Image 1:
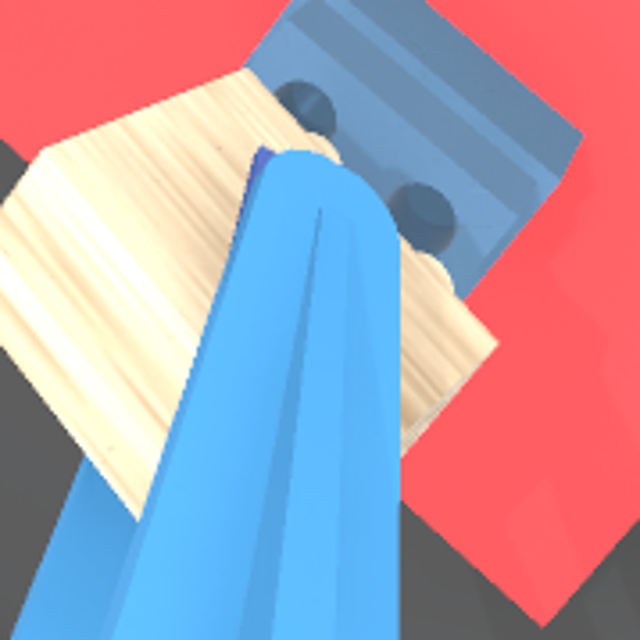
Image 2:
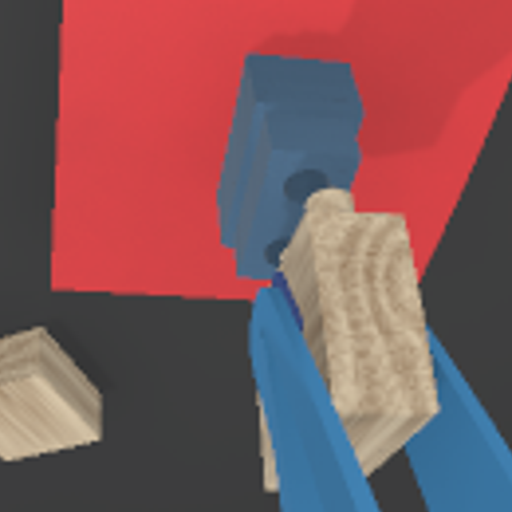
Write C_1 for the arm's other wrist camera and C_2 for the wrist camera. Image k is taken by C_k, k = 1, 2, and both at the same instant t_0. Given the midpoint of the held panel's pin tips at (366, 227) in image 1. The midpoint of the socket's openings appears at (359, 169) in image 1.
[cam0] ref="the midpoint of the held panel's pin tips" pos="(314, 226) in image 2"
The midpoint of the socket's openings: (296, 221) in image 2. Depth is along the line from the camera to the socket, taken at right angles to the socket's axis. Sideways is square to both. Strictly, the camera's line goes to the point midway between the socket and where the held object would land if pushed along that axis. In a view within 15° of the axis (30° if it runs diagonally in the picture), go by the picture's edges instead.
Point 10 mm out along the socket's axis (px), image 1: (328, 205)
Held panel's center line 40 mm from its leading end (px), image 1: (138, 375)
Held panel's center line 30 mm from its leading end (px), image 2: (337, 387)
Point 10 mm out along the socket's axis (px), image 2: (303, 263)
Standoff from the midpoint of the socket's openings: 5.5 mm
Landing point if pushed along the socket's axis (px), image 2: (310, 204)
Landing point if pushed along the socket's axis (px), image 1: (382, 206)
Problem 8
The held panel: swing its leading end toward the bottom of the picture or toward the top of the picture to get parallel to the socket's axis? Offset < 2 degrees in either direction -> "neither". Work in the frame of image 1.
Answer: Up
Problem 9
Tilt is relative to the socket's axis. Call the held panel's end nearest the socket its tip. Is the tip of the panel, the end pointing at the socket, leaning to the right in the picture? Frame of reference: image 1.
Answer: Yes
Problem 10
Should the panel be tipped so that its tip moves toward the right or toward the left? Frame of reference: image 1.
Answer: Its tip should move toward the left.
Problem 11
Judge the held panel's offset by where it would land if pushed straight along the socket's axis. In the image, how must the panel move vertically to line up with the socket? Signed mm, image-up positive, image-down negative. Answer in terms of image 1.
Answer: +3.9 mm
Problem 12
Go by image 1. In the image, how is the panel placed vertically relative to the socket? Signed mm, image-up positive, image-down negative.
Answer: -3.9 mm
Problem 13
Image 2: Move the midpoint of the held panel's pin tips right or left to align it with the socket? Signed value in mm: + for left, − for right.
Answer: 3.0
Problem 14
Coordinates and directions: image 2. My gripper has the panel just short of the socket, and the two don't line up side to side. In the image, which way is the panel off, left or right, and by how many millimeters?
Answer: Right, 3.0 mm
